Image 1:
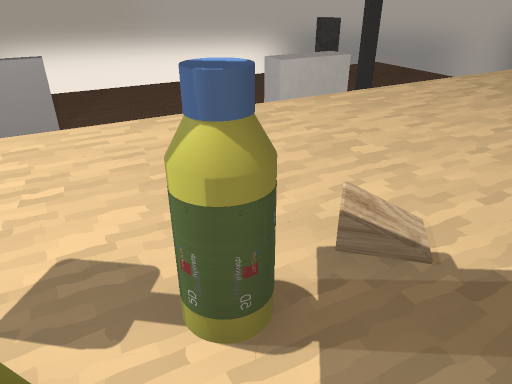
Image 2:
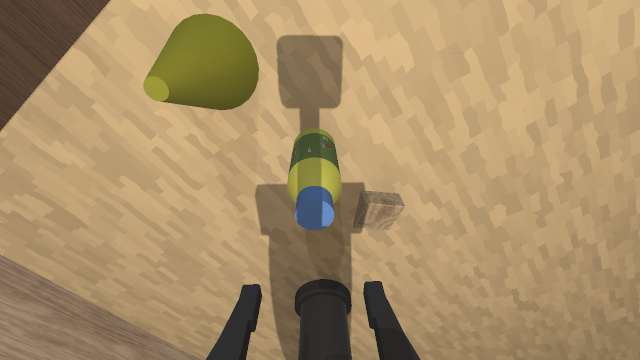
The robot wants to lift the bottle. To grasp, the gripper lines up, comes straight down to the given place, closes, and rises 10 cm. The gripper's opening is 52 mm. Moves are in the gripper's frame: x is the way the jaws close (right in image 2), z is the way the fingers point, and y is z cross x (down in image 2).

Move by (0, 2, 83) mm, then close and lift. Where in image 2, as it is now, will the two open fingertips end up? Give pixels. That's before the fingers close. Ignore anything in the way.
(280, 198) and (346, 197)

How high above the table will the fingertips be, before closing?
97 mm

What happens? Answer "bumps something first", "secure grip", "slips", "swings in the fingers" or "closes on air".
secure grip
